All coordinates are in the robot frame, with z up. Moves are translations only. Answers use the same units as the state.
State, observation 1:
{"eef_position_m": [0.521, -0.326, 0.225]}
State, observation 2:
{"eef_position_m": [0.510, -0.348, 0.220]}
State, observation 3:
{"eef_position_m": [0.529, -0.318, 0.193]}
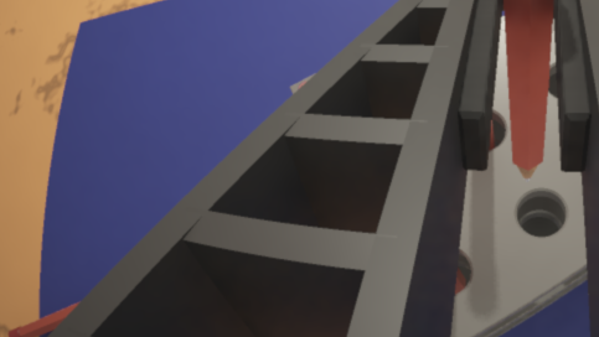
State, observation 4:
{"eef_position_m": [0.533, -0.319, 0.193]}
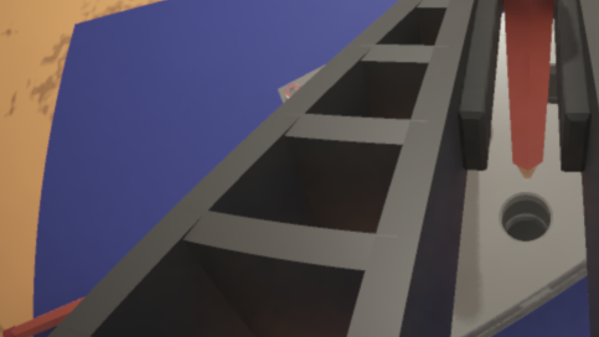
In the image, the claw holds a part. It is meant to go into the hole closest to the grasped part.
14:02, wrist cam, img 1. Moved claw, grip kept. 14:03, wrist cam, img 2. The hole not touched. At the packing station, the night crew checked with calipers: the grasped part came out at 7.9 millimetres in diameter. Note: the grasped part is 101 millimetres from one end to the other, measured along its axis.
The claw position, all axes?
[0.533, -0.319, 0.193]
